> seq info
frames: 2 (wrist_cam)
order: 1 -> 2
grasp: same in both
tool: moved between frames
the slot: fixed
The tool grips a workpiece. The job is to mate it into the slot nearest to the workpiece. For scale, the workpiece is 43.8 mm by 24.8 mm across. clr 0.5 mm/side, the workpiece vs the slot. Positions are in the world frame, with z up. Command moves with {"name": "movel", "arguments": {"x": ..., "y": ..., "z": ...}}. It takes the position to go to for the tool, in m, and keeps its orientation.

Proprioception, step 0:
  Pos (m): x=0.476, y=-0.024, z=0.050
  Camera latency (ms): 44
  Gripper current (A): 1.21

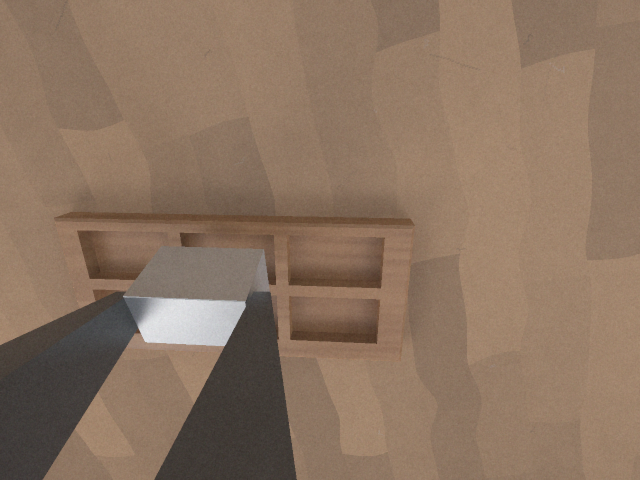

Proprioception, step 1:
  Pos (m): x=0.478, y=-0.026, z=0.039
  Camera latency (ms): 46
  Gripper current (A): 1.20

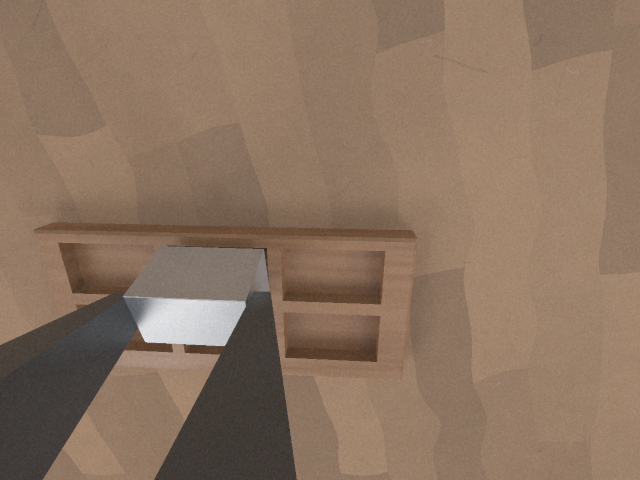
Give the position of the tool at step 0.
x=0.476, y=-0.024, z=0.050
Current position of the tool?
x=0.478, y=-0.026, z=0.039
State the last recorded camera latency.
46 ms
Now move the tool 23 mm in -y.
{"name": "movel", "arguments": {"x": 0.478, "y": -0.049, "z": 0.039}}
